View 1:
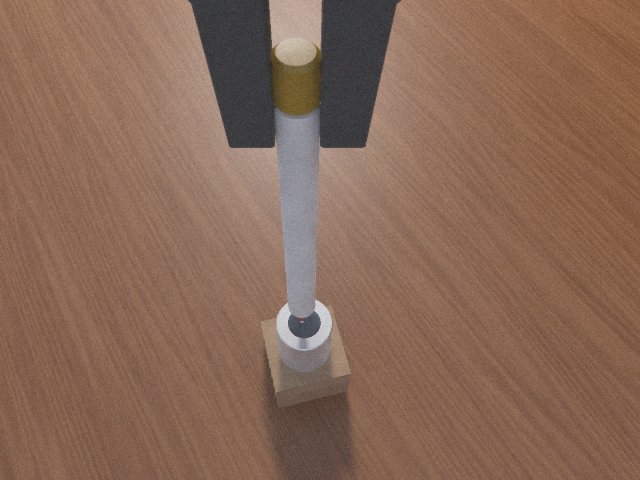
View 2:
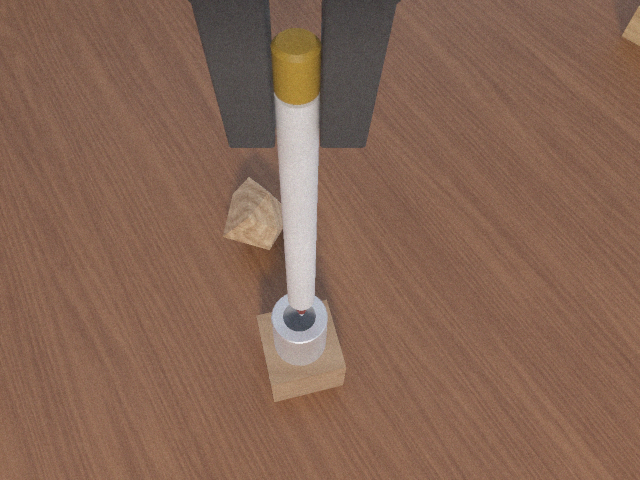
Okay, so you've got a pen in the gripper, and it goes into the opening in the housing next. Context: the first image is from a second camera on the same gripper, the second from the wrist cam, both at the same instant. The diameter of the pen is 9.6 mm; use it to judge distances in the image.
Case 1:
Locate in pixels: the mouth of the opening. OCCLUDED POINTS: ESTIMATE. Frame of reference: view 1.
(304, 322)
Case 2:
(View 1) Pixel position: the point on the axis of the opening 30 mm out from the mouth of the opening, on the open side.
(303, 287)
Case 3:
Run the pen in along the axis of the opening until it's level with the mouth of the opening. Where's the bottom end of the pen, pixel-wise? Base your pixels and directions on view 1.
(302, 323)
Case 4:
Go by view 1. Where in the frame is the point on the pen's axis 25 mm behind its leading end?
(301, 292)
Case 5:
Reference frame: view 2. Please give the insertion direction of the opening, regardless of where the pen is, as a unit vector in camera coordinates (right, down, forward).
[-0.02, 0.52, 0.85]
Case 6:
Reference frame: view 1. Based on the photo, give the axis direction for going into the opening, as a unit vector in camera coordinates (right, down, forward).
[-0.02, 0.52, 0.85]
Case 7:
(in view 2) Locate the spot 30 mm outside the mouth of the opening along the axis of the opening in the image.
(298, 280)
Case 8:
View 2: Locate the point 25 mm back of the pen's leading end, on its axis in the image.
(301, 285)
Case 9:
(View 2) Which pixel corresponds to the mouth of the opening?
(299, 316)
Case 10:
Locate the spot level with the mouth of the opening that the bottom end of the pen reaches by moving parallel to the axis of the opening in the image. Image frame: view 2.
(301, 316)
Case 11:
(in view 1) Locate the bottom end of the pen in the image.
(302, 321)
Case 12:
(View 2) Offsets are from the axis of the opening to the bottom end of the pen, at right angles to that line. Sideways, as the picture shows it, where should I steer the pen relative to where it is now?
Further left
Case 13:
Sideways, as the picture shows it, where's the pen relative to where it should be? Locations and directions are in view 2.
Too far right
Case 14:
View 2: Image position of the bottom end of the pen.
(301, 314)
